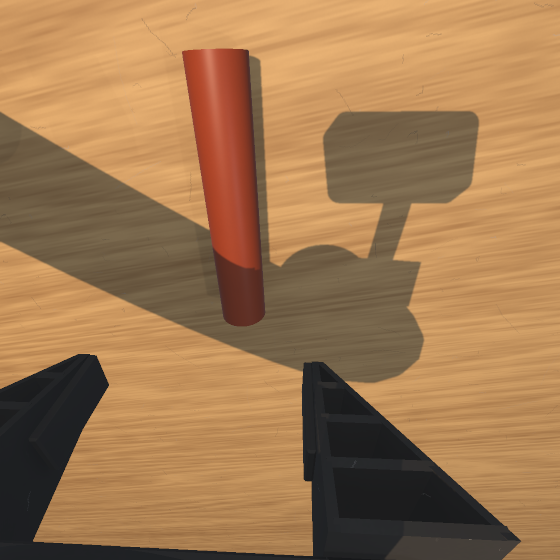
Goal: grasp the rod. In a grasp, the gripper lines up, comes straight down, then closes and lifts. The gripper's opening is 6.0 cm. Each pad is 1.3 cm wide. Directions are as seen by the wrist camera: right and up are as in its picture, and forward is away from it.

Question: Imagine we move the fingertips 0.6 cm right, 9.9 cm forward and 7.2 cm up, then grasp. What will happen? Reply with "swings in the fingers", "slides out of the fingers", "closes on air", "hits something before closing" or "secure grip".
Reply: secure grip

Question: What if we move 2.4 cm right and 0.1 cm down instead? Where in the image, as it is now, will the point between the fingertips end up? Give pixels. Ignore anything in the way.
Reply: (282, 376)

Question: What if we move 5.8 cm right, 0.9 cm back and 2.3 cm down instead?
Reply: (405, 466)

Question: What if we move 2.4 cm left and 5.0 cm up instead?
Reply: (121, 206)

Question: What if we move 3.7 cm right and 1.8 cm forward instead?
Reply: (317, 358)

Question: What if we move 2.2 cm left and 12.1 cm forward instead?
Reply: (212, 321)

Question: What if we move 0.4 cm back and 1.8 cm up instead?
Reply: (197, 313)

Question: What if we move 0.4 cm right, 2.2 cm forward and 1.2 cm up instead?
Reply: (227, 322)
